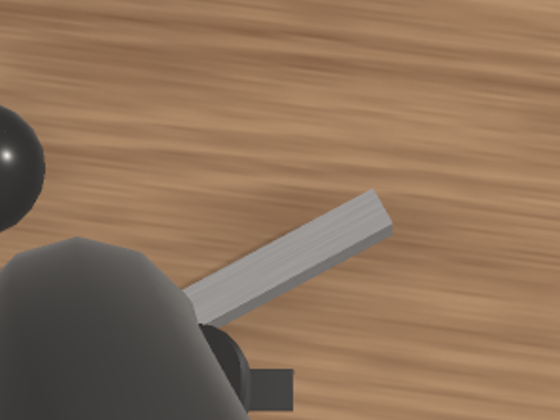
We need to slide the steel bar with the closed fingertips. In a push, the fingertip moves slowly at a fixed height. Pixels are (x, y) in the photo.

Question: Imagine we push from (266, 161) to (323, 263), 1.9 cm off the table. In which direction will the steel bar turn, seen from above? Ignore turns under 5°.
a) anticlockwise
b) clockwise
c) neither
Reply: b
